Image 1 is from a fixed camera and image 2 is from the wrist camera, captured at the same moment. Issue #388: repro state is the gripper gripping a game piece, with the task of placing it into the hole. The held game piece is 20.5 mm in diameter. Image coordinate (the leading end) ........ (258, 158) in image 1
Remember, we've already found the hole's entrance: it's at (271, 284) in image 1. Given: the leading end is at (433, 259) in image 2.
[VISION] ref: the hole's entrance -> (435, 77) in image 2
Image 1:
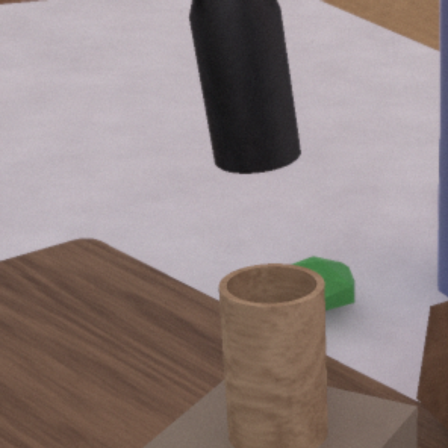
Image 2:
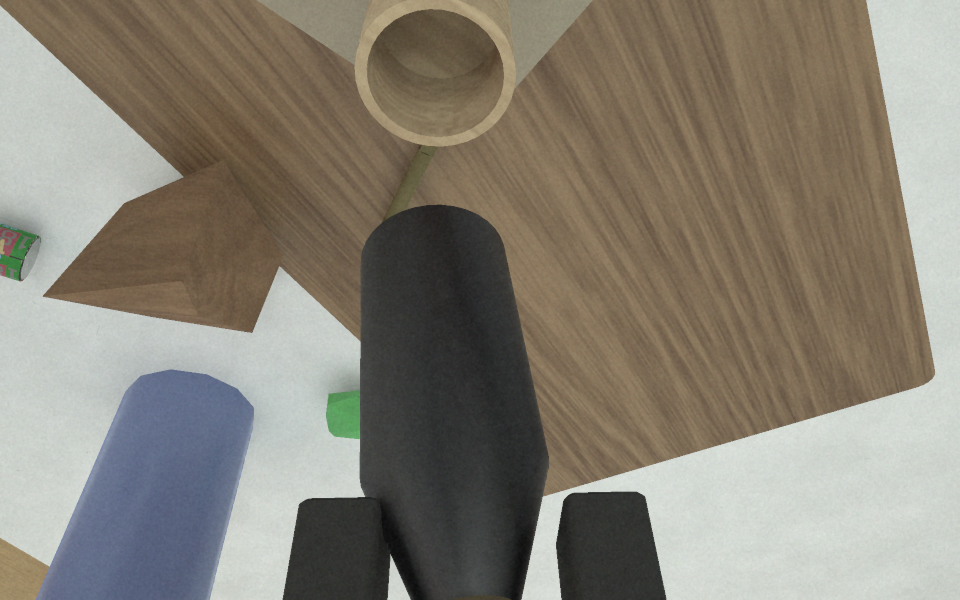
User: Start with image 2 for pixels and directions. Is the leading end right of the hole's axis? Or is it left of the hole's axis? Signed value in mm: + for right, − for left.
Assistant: 1.4
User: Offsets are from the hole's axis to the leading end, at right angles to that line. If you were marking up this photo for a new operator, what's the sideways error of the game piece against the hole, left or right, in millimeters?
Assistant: Right, 1.4 mm
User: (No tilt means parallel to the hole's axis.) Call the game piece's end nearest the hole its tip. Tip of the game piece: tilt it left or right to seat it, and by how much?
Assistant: Right by 6°
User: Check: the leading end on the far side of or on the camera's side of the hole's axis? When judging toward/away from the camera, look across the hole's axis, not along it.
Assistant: far side
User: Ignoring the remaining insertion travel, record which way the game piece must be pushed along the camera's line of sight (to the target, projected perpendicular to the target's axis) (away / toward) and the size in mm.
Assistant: Toward, 14.1 mm
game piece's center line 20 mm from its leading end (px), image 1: (245, 76)
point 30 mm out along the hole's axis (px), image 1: (266, 164)
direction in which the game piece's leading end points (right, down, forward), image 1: [0.06, 0.87, 0.49]
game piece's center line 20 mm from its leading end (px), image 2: (444, 368)
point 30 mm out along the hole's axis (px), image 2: (427, 194)
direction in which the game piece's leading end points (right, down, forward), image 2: [-0.12, -0.71, 0.70]
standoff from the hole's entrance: 26.5 mm
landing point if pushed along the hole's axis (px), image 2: (439, 155)
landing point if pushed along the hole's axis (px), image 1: (263, 261)
